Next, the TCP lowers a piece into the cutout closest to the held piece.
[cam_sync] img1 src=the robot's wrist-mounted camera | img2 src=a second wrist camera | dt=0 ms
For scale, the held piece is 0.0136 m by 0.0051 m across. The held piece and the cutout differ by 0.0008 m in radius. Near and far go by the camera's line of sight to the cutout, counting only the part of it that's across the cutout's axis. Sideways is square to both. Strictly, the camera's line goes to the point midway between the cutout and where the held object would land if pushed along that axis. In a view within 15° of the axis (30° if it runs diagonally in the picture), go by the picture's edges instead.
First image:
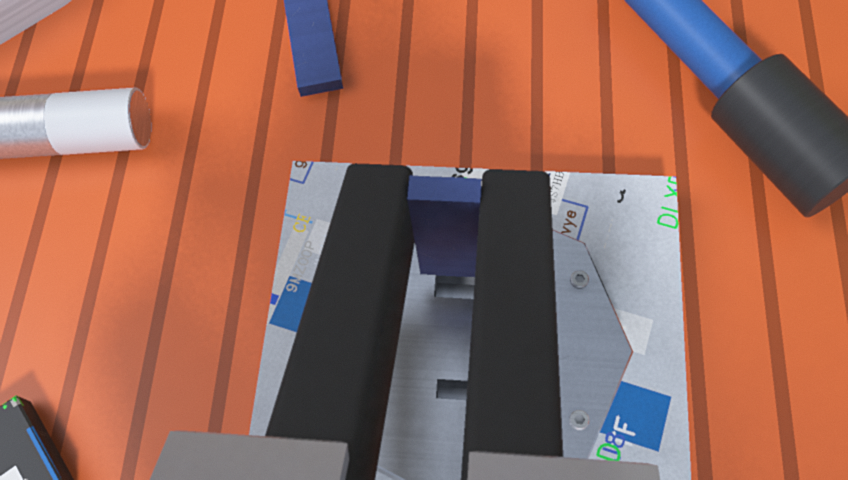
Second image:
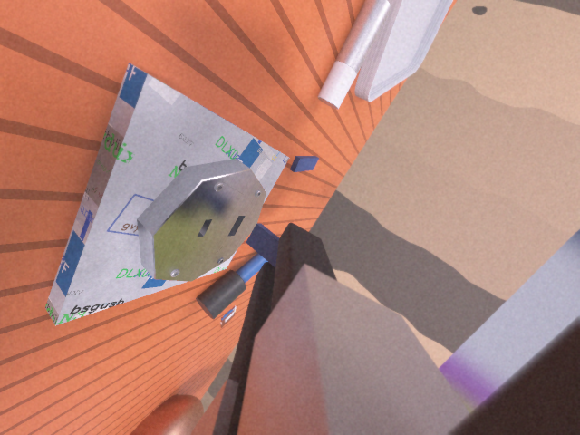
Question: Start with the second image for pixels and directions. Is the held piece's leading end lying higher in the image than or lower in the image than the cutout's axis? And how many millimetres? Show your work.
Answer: Tip at (253, 232), cutout at (236, 225)
Gap along the axis ≈ 12.3 mm
Pushed straight in, it lands at (239, 221)
Its miss has a component of 5.4 px up in the image
Scale that way ≈ 1.64 px/mm
Offset = 5.4 / 1.64 = 3.3 mm
Answer: higher, 3.3 mm
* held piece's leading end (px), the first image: (450, 265)
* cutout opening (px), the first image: (465, 285)
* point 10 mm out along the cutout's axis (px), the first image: (465, 271)
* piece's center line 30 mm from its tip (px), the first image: (446, 211)
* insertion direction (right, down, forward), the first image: [0.06, 0.39, 0.92]
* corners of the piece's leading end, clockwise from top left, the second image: (256, 223), (261, 223), (250, 241), (245, 242)
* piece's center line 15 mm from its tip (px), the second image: (271, 247)
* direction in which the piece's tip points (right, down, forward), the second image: [-0.76, -0.56, 0.33]
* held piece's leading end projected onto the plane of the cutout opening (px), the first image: (451, 283)
